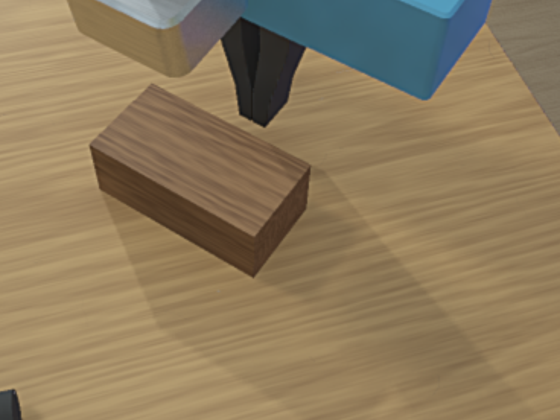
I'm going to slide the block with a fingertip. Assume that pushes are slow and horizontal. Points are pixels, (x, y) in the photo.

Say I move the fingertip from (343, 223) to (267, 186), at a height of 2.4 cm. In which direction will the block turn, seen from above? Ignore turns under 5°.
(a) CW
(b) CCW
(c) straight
c
